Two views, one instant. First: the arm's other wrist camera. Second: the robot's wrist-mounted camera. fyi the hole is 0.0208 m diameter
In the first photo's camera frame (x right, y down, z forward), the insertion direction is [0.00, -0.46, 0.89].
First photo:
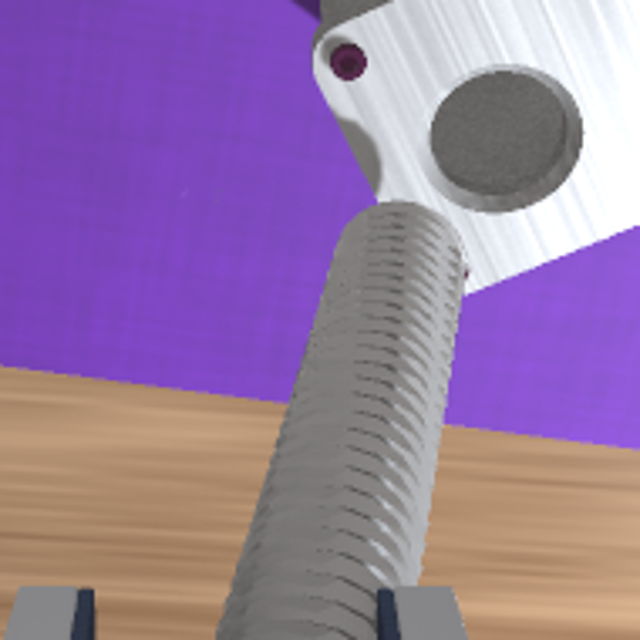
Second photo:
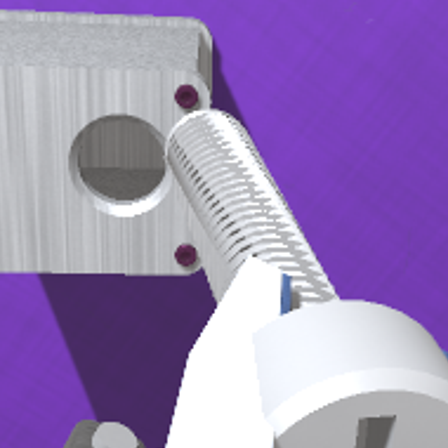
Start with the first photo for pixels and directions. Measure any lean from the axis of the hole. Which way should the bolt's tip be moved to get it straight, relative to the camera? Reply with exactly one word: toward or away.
toward
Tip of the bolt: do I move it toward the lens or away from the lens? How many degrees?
Toward the lens, 4.0°
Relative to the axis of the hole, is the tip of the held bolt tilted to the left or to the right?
right
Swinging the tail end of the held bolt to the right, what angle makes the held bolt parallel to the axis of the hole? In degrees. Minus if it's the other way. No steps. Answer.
10.8
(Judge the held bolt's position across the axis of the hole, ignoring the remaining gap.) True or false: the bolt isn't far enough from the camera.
False
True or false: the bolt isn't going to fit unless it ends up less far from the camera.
True
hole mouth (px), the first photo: [500, 140]
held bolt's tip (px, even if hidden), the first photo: [401, 256]
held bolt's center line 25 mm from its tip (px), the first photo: [381, 343]
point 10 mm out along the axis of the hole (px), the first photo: [510, 170]
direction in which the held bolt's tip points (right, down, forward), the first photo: [0.20, -0.44, 0.87]
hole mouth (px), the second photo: [121, 165]
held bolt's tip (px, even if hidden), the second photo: [206, 148]
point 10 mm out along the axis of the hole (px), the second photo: [118, 178]
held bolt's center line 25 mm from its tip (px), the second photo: [226, 191]
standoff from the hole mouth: 8.5 mm
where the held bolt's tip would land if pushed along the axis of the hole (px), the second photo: [206, 139]
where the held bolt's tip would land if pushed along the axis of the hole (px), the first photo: [396, 229]
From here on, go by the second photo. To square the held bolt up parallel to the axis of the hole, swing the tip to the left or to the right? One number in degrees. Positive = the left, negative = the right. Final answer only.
-10.8
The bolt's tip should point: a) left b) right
b
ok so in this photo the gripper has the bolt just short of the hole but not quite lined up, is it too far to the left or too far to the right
too far to the right
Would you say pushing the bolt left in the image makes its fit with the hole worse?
No
